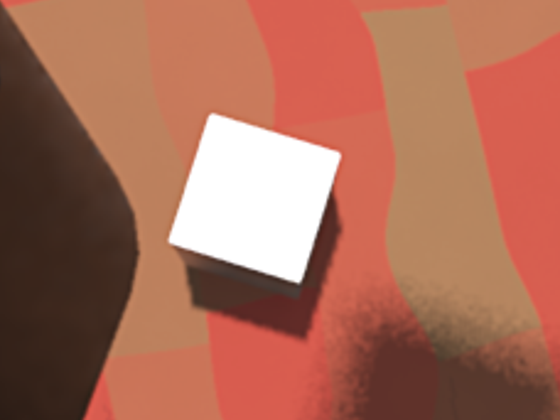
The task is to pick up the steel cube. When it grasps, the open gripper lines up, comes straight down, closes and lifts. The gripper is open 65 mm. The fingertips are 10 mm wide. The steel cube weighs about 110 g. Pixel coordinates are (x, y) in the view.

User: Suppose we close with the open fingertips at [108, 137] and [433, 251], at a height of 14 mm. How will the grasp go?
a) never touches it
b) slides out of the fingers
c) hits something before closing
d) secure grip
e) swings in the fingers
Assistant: d
